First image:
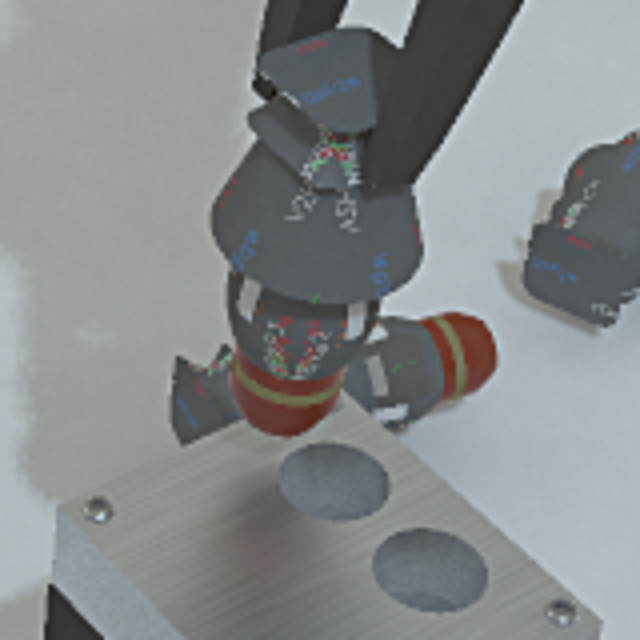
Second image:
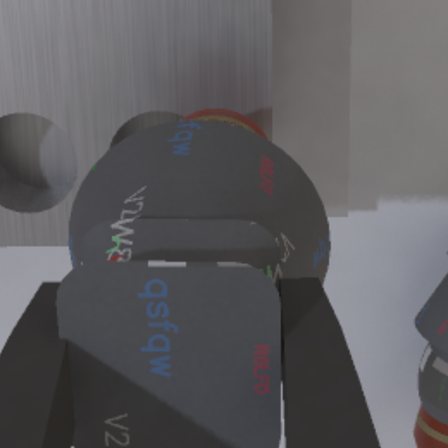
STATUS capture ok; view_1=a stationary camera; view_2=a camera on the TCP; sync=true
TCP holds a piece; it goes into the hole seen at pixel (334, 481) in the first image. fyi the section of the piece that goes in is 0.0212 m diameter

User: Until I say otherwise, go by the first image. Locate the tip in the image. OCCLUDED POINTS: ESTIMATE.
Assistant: [278, 409]
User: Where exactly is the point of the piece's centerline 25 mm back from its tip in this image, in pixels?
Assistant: [300, 310]
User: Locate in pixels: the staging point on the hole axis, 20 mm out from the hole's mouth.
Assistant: [345, 403]
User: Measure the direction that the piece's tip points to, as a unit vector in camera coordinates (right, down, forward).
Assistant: [-0.13, 0.80, 0.59]
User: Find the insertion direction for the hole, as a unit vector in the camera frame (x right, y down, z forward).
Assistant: [-0.06, 0.81, 0.58]
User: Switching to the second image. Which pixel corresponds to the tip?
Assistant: [219, 153]
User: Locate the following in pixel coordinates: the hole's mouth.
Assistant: [160, 161]
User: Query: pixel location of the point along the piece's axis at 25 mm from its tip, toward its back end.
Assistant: [208, 200]
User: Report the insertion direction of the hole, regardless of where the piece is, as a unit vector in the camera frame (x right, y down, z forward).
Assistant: [0.01, -0.30, 0.95]
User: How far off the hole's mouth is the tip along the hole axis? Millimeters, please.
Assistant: 11 mm
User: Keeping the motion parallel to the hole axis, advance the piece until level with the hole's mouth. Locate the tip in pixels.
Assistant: [220, 137]
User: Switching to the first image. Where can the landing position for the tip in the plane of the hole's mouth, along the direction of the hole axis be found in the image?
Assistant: [272, 452]
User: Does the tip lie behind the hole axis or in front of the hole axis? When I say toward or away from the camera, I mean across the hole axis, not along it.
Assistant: Behind
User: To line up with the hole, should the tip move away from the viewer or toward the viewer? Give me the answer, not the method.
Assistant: Toward
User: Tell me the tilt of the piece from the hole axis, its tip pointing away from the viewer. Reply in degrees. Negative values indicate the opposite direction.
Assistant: 0
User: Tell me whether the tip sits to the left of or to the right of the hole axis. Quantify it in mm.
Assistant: 12 mm left
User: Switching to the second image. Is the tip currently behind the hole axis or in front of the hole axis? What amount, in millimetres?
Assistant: 8 mm in front
